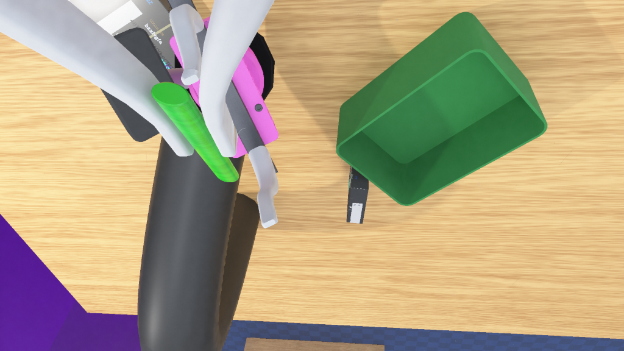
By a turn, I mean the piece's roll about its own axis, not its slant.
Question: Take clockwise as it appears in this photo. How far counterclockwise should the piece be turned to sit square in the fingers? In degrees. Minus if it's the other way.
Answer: 16.8

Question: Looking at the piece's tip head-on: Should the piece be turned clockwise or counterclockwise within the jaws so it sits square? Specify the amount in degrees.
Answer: clockwise, 16.8°

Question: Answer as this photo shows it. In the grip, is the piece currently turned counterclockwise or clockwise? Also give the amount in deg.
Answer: clockwise, 16.8°

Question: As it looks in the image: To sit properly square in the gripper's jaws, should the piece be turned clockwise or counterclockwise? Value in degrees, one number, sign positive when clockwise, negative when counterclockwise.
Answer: -16.8

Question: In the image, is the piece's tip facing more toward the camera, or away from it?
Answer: away
